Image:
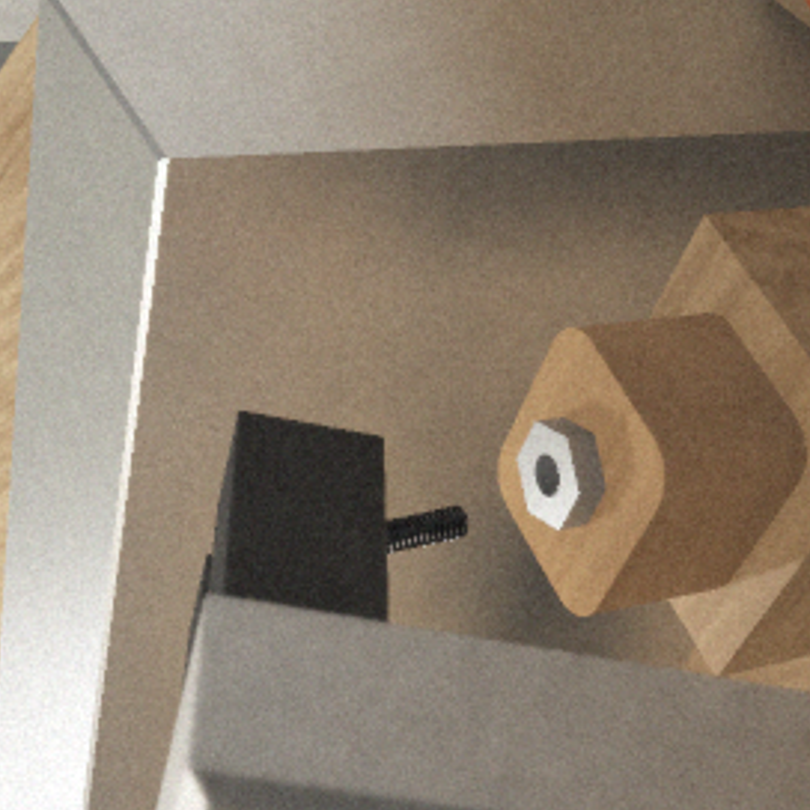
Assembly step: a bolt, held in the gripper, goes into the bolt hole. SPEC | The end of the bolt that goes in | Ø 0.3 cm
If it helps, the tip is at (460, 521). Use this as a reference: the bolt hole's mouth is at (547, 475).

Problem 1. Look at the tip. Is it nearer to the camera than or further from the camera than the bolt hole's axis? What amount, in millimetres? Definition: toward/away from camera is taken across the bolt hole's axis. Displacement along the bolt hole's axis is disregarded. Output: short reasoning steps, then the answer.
Tip at (460, 521), bolt hole at (547, 475)
Gap along the axis ≈ 7.2 mm
Pushed straight in, it lands at (529, 509)
Its miss has a component of 22.5 px further from the camera
Scale that way ≈ 6.08 px/mm
Offset = 22.5 / 6.08 = 3.7 mm
So: further, 3.7 mm
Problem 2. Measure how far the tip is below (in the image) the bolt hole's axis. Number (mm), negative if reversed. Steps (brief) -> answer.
Tip at (460, 521), bolt hole at (547, 475)
Gap along the axis ≈ 7.2 mm
Pushed straight in, it lands at (529, 509)
Its miss has a component of 30.7 px toward the bottom of the picture
Scale that way ≈ 11.28 px/mm
Offset = 30.7 / 11.28 = 2.7 mm
So: +2.7
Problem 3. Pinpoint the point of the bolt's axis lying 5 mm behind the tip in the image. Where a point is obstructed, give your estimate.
(411, 532)
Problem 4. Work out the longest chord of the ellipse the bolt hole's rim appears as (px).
44 px
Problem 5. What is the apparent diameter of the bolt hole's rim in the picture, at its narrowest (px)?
24 px
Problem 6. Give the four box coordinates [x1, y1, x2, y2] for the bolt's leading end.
[451, 504, 469, 537]
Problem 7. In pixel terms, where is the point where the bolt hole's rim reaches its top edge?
(543, 453)
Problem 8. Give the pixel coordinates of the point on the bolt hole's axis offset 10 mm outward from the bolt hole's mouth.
(448, 491)
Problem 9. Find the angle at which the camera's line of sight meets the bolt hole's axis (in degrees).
57°
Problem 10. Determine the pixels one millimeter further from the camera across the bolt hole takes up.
6.2
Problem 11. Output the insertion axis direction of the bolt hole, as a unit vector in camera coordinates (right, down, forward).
[0.87, -0.16, 0.46]
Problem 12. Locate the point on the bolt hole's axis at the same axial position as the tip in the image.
(476, 486)
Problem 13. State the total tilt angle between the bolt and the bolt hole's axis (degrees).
3°
